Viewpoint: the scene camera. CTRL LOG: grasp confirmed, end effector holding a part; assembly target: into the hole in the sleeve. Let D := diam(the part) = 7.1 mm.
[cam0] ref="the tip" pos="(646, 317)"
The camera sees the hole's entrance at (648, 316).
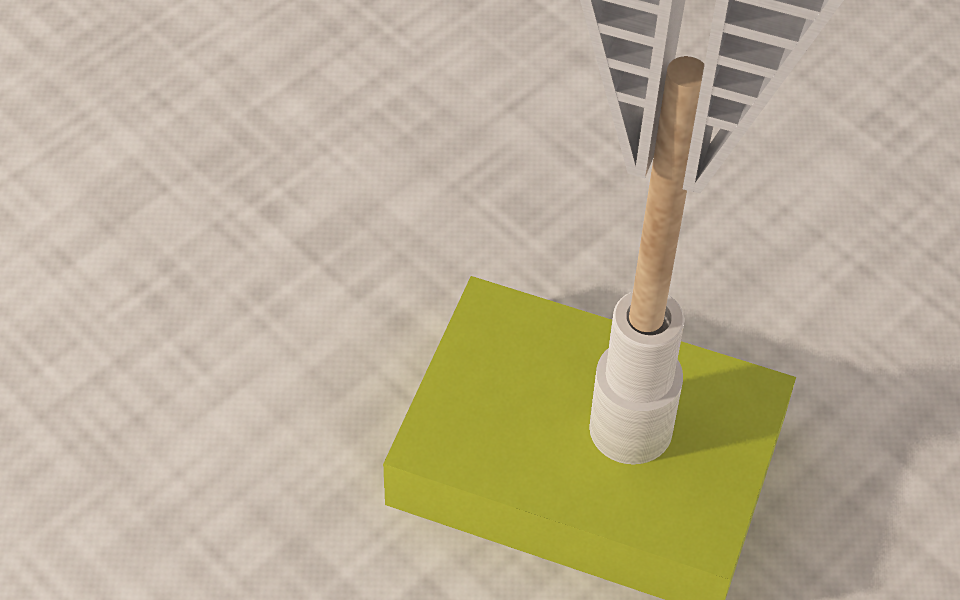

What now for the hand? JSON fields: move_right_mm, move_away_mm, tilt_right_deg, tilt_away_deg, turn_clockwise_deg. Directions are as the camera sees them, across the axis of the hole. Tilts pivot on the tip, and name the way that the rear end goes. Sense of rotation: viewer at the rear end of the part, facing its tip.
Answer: {"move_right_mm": 0.5, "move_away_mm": 0.5, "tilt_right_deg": 0, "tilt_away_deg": 0, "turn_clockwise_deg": 0}
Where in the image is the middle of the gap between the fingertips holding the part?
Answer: (671, 164)
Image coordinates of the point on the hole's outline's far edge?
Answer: (651, 298)
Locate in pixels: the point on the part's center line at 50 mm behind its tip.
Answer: (672, 163)
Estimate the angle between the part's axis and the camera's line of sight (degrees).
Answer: 35°
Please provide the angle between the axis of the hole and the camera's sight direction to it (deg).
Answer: 35°
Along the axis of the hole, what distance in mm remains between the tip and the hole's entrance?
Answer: 0.2 mm
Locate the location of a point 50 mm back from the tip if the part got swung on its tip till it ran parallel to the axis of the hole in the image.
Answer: (671, 162)
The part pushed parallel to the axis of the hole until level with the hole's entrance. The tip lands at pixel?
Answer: (646, 318)
